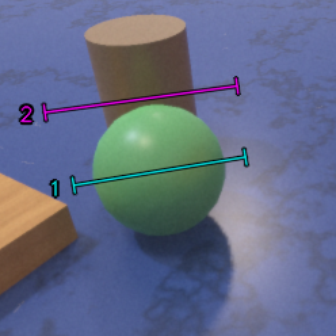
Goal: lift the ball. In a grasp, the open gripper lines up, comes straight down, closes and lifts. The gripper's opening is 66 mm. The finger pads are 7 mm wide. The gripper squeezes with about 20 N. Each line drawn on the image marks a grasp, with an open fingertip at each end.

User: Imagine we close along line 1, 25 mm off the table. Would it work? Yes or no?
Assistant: Yes
